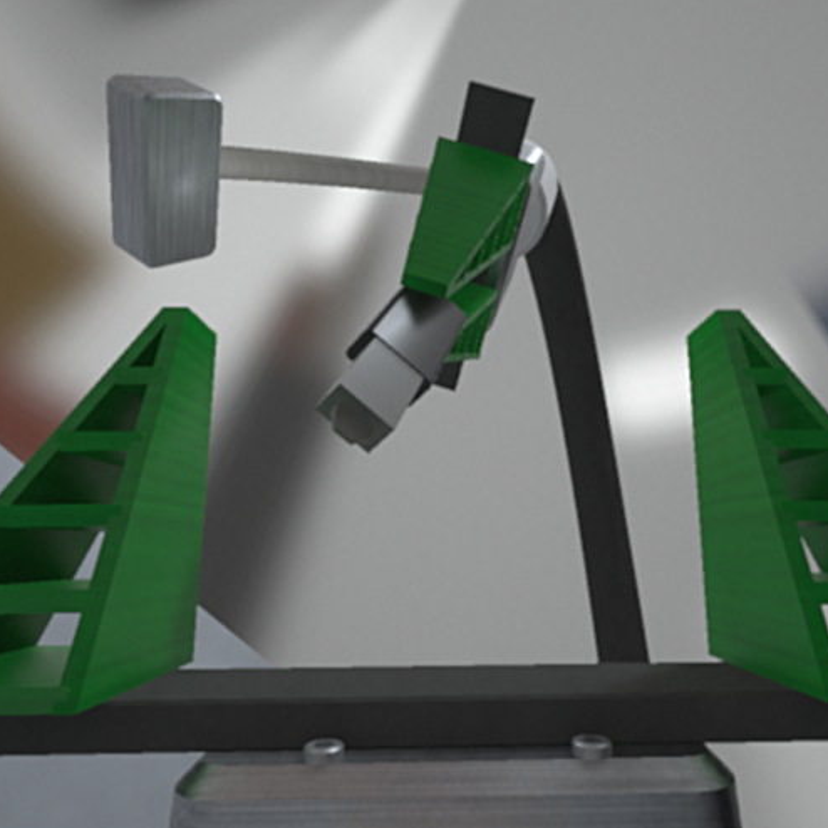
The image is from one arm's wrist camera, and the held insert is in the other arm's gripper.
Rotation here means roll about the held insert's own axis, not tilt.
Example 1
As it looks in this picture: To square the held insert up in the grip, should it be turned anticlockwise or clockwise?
anticlockwise
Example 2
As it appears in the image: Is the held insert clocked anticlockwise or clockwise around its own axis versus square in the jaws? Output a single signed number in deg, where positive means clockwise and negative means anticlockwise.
28
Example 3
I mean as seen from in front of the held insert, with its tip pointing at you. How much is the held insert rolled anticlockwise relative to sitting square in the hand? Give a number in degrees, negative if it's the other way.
-28
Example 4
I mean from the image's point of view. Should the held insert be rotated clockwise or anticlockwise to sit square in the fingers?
anticlockwise
